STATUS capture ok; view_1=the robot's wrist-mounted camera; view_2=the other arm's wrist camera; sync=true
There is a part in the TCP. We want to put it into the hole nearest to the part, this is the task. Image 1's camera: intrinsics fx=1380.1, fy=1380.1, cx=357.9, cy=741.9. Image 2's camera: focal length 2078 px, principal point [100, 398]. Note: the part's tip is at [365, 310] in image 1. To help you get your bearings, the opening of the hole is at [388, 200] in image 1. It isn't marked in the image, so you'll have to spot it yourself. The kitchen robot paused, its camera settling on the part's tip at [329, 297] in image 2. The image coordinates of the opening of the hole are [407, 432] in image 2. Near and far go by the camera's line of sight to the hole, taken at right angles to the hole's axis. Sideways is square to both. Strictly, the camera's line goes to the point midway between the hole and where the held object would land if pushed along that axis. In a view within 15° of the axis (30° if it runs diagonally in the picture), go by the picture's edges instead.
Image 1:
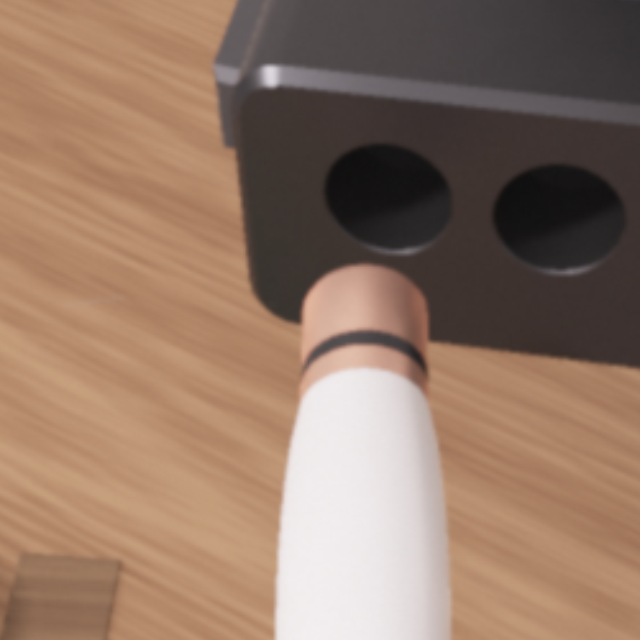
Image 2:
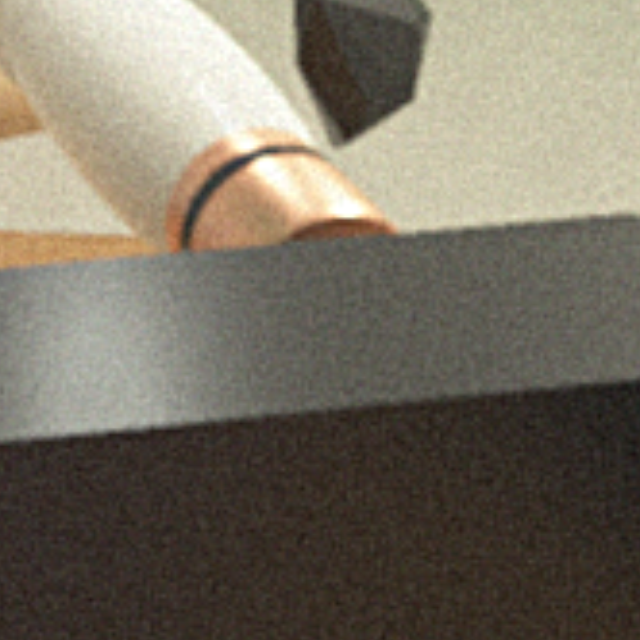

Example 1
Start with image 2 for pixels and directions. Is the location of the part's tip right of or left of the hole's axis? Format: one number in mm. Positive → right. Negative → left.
-0.4
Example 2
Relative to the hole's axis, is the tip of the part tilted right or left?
Right
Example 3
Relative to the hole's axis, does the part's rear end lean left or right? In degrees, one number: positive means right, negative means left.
-9
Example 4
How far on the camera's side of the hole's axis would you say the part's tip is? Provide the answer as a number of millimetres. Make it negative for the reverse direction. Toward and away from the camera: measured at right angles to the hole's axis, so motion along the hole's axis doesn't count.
0.3
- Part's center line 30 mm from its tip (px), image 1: [363, 557]
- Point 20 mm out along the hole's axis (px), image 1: [352, 339]
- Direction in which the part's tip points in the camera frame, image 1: [0.01, -0.88, 0.47]
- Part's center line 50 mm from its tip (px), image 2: [80, 28]
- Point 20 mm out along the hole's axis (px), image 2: [323, 269]
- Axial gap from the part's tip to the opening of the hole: 16.0 mm
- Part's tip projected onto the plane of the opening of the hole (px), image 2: [397, 431]
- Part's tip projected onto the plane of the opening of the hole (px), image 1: [393, 200]
